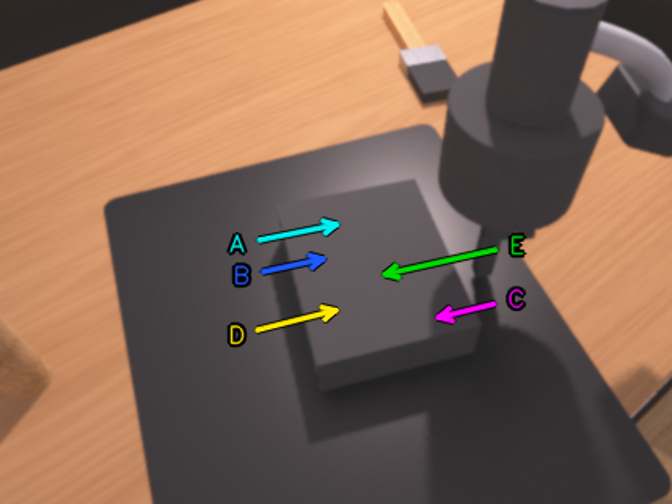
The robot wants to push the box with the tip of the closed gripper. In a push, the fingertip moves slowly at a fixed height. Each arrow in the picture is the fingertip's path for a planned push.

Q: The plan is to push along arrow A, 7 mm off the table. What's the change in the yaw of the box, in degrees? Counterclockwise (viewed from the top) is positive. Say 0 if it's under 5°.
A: -24
